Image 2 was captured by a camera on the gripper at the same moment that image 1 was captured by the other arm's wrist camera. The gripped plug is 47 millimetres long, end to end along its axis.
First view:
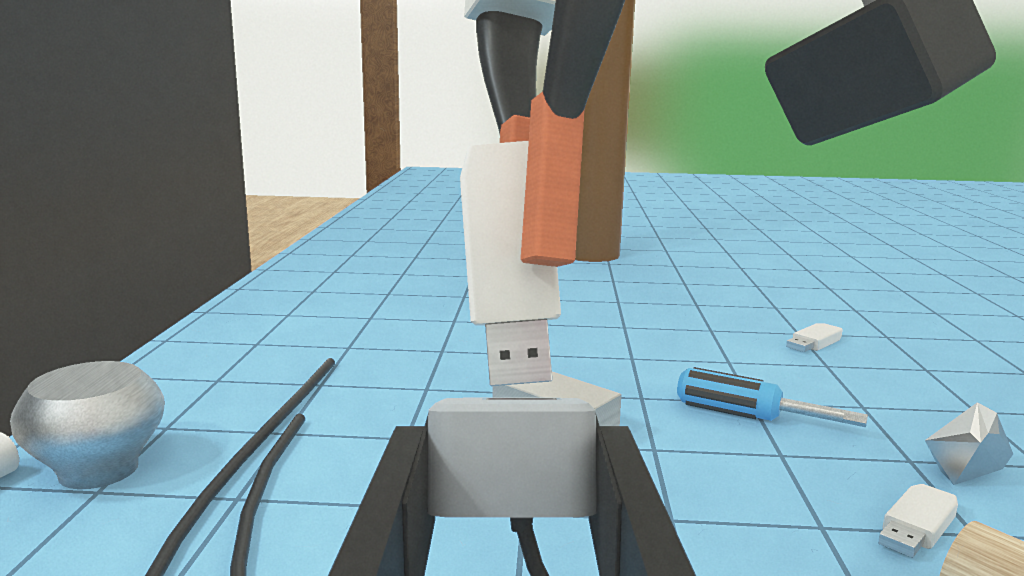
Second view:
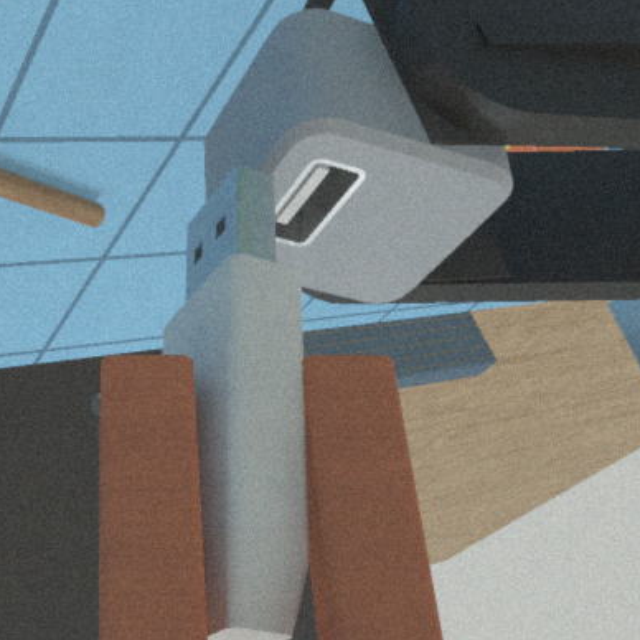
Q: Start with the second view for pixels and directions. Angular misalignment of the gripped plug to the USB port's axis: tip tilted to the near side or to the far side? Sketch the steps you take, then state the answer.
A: Tip at (229, 200)
30 mm back along its center line: (227, 465)
If it were straight, that would be at (239, 456)
The difference has a component of 10.0 px to the far side
At about 4.85 px/mm, that's 10.0 / 4.85 = 2.1 mm
Its back end leans asin(2.1 / 30) = 4° that way, so its tip points to the near side
Answer: near side

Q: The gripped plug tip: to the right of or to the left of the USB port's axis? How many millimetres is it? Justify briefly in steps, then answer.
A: Tip at (229, 200), USB port at (309, 204)
Gap along the axis ≈ 2.5 mm
Pushed straight in, it lands at (228, 182)
Its miss has a component of 79.5 px left
Scale that way ≈ 9.39 px/mm
Offset = 79.5 / 9.39 = 8.5 mm
Answer: left, 8.5 mm

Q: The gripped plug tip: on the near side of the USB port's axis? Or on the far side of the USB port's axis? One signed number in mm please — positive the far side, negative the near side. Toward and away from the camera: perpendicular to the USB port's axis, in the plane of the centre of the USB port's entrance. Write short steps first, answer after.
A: The second view: tip at (229, 200), USB port at (309, 204)
The first view: tip at (521, 383), USB port at (521, 399)
Let g be the gap along the axis, d the offset away from the second view's camera, and s the offset to the right in the second view
s ≈ -8.5 mm
In the second view it looks -1.4 mm out along the axis: 0.77 g + 0.63 d + 0.03 s = -1.4
In the first view it looks 0.0 mm across the axis (right is positive): -0.87 d + 0.5 s = 0.0
Solving: g = 2.5 mm, d = -4.9 mm
Answer: -4.9

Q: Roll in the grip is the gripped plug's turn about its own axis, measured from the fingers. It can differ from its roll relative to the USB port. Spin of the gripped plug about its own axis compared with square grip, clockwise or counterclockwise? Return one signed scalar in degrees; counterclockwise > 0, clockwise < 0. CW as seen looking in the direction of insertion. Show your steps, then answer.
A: Across its tip, its midline runs from (209, 195) to (248, 205)
Square in the fingers, that would run from (207, 199) to (250, 201)
So it's rolled about 21° clockwise
Answer: -21

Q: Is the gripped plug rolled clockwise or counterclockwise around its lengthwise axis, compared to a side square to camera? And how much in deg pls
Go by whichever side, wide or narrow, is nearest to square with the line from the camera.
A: clockwise, 26°

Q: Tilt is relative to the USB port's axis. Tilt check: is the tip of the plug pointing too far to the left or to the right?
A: right
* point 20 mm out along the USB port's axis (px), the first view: (521, 288)
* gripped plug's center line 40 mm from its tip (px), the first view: (505, 180)
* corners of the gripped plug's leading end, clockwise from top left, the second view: (235, 162), (275, 174), (223, 234), (186, 225)
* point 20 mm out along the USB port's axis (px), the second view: (323, 360)
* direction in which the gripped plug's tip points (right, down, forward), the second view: [0.05, -0.90, 0.44]
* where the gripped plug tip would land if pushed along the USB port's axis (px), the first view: (521, 396)
